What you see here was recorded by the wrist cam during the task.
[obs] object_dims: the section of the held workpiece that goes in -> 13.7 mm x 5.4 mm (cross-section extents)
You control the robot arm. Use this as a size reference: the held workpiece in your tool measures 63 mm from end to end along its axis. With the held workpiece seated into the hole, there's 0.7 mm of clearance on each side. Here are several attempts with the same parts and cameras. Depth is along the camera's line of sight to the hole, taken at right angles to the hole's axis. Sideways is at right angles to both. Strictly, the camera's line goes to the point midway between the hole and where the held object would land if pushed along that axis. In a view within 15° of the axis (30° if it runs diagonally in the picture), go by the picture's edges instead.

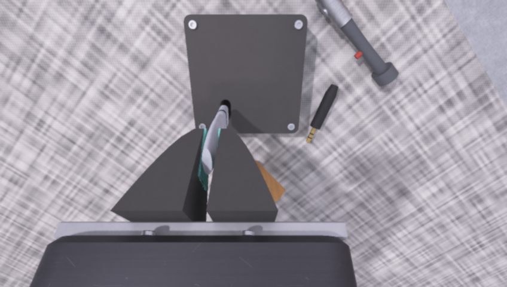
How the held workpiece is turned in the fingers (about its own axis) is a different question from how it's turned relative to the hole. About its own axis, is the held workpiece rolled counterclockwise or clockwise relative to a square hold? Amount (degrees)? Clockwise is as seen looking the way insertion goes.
0°

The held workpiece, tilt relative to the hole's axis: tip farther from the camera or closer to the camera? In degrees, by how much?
0°

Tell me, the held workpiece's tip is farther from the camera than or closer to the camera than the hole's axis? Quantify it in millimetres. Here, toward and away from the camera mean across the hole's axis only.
0.0 mm

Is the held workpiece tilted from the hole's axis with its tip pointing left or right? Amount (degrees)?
0°

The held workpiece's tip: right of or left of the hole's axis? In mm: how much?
0.0 mm
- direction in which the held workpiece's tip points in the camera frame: [0.00, -0.42, 0.91]

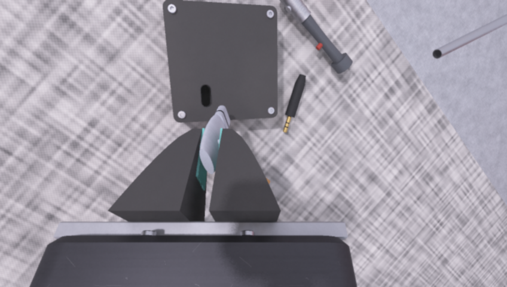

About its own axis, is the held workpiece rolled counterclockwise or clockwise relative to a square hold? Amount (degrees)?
counterclockwise, 17°

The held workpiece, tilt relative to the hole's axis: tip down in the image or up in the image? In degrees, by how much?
up, 13°

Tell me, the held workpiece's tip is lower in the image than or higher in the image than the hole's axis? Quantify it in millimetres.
lower, 12.0 mm

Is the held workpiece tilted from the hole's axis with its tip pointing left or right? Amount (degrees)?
right, 13°

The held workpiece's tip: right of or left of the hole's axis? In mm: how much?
right, 10.5 mm
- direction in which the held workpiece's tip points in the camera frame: [0.00, -0.42, 0.91]

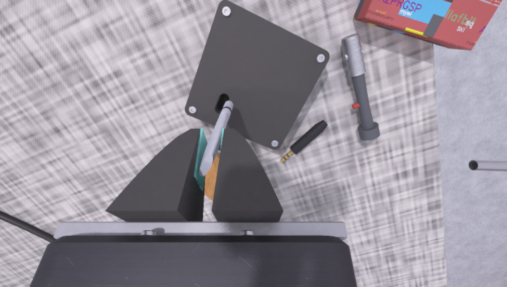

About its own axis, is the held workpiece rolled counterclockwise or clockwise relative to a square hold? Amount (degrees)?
clockwise, 26°

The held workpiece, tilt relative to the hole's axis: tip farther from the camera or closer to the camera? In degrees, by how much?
closer, 4°

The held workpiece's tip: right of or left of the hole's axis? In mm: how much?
right, 4.2 mm
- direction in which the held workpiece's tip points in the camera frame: [0.04, -0.49, 0.87]

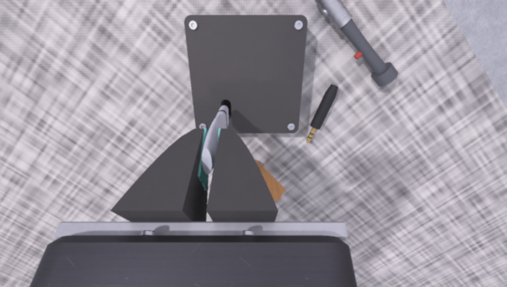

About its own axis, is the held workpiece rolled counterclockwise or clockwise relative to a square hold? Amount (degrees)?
0°

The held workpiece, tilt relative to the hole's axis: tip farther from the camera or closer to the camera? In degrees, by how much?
0°

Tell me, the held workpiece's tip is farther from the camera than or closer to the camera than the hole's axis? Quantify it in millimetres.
0.0 mm

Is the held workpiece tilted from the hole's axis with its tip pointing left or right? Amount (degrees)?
0°

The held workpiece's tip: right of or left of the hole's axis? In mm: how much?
0.0 mm
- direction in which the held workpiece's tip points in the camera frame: [0.00, -0.41, 0.91]

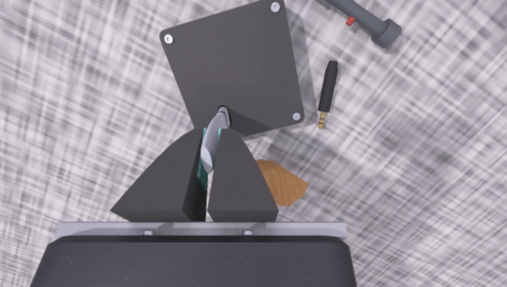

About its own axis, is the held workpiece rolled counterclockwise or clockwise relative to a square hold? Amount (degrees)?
counterclockwise, 8°

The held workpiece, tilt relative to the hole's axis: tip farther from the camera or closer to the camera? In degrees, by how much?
farther, 1°

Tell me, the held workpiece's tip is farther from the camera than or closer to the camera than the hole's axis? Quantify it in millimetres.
closer, 0.5 mm

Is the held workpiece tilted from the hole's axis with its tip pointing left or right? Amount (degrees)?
right, 1°
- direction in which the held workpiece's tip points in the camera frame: [0.00, -0.39, 0.92]

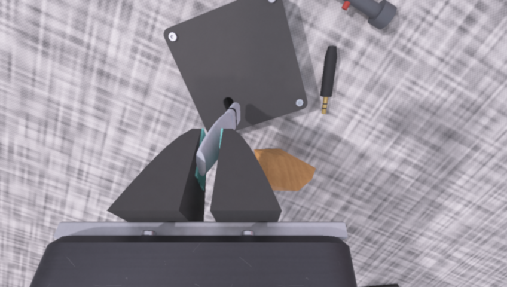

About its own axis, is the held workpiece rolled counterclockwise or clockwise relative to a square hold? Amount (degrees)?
0°

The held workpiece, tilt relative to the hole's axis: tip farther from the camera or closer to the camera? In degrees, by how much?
closer, 6°

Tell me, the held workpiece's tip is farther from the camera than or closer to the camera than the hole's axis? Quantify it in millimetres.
closer, 1.6 mm

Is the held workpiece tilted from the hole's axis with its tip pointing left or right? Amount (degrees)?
right, 9°

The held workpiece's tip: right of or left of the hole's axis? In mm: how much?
right, 4.5 mm
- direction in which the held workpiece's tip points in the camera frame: [0.17, -0.46, 0.87]
